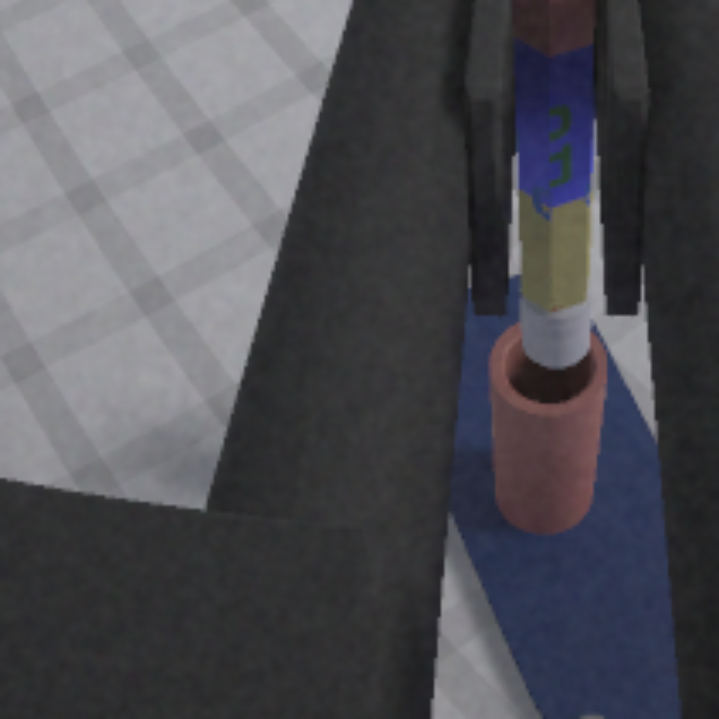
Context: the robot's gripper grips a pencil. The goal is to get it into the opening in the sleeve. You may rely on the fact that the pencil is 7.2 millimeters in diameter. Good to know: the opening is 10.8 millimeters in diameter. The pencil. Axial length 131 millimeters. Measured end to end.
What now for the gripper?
Move the pencil 8.1 mm to the far side. Then slide it straight in.
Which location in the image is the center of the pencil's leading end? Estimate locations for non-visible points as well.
(556, 343)
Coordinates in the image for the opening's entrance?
(548, 364)
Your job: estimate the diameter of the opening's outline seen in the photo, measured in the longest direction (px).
88 px
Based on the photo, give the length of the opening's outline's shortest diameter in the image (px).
73 px
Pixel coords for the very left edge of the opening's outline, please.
(504, 362)
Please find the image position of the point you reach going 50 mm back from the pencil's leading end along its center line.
(556, 44)
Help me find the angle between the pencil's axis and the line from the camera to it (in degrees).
28.2 degrees
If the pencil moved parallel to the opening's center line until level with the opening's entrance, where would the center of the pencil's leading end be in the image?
(552, 422)
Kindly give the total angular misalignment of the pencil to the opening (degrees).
1.2 degrees
